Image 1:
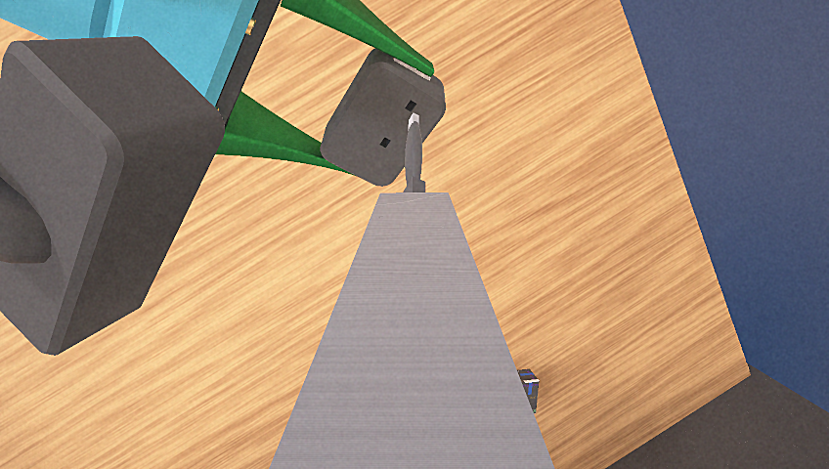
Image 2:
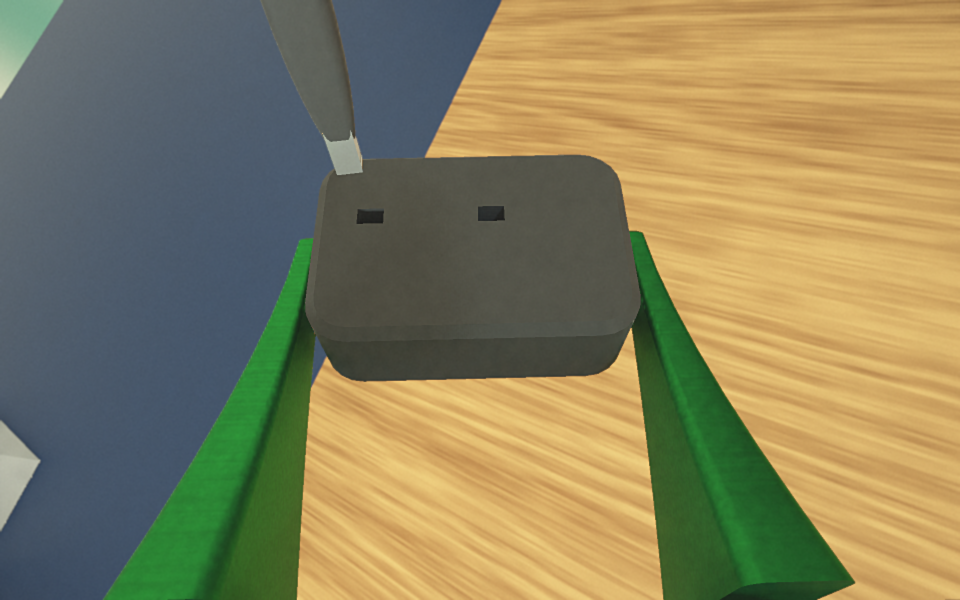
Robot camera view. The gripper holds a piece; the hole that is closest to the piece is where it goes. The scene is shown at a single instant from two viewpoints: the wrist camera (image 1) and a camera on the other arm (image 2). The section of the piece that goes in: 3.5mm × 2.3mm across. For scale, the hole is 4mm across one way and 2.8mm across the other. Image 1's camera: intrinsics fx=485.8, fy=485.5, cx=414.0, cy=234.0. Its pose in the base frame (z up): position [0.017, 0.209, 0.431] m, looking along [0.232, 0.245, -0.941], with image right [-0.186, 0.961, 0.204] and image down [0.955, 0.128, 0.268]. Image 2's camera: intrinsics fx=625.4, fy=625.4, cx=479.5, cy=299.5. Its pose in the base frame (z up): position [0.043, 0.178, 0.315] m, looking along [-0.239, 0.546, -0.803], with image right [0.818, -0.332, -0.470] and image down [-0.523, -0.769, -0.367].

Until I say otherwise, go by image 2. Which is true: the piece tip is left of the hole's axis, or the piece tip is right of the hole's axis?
left
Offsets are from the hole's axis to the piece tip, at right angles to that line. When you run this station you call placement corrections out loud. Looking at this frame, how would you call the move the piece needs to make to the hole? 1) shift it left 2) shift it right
2
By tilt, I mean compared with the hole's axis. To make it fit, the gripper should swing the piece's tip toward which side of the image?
Left
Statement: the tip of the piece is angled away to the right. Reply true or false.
true
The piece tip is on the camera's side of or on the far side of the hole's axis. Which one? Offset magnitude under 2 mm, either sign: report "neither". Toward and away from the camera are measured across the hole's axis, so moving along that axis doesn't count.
neither
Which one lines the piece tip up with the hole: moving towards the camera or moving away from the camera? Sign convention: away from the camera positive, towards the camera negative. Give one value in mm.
-0.8
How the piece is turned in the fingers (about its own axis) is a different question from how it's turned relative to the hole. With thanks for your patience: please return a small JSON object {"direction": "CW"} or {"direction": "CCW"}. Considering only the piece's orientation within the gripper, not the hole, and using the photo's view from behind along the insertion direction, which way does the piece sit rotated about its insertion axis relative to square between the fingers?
{"direction": "CW"}
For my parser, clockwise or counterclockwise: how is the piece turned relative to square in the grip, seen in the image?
clockwise
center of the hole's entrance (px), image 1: (410, 106)
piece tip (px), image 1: (413, 118)
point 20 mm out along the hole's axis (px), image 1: (410, 134)
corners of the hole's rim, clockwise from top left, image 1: (410, 99), (417, 103), (411, 112), (404, 108)
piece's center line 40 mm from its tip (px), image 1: (413, 182)
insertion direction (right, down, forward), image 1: [0.00, -0.67, 0.75]
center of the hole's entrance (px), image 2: (370, 216)
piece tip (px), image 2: (350, 167)
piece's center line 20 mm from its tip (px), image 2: (311, 45)
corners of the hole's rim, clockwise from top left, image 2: (357, 209), (384, 208), (383, 223), (356, 223)
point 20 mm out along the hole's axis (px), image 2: (345, 117)
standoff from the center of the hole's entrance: 10.3 mm
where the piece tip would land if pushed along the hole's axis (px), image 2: (362, 213)
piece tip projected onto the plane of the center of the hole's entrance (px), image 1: (413, 104)
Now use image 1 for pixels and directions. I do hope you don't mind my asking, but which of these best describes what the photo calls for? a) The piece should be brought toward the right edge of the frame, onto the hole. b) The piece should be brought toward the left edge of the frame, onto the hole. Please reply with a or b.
b
